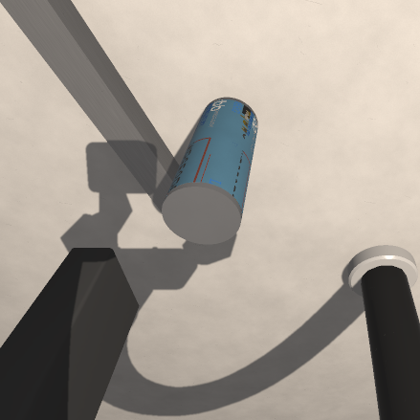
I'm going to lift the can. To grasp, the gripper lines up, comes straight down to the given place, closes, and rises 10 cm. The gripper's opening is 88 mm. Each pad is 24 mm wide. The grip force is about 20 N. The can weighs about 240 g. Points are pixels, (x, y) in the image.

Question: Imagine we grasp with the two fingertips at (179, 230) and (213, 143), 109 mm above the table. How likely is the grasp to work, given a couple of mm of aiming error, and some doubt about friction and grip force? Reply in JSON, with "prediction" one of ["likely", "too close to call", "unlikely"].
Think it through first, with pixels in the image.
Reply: Way in: clear.
The fingers overlap it by 25 mm from their tips.
Width at the pads: 52 mm
Once gripped, the pads press on it head-on.
Weight: about 240 g
Center of mass: (218, 162), 10 mm horizontally from the middle of where it's gripped
The pads can hold that.
Answer: {"prediction": "likely"}
